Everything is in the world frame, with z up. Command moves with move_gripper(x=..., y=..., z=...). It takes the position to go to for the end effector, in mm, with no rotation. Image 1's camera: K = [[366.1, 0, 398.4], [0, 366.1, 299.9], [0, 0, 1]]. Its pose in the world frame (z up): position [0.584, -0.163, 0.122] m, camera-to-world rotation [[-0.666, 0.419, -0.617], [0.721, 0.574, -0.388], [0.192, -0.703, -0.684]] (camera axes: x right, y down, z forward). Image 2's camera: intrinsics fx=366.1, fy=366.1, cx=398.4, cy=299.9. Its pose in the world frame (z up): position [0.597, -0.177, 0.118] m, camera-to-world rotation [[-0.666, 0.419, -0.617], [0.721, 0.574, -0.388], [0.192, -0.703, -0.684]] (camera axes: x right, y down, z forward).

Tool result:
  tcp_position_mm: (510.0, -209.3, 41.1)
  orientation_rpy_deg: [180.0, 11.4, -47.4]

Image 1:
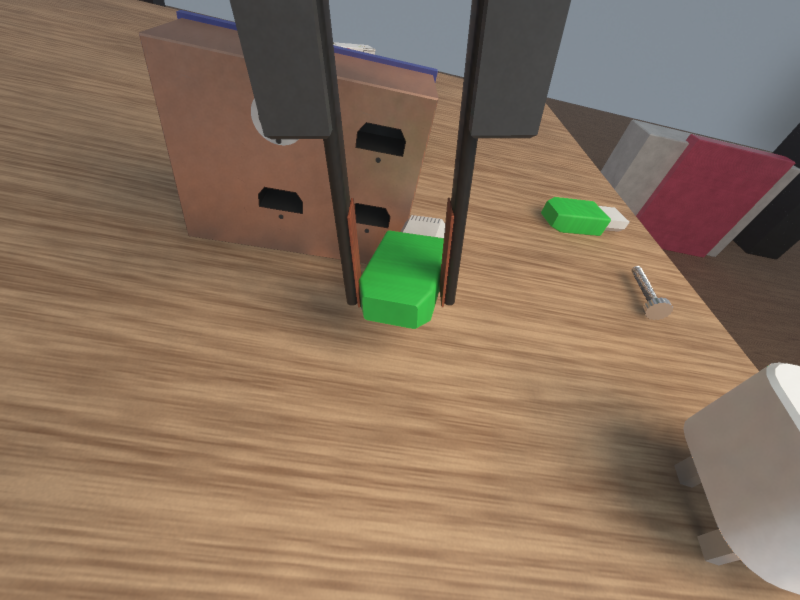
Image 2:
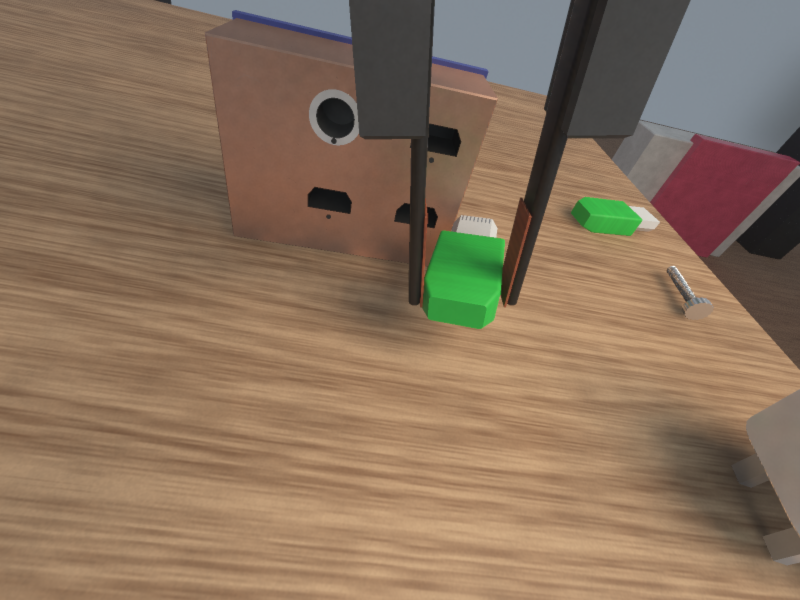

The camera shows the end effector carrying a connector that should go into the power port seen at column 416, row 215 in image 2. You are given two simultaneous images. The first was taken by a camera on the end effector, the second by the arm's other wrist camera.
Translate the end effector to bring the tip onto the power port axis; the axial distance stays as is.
move_gripper(x=525.5, y=-226.2, z=37.7)
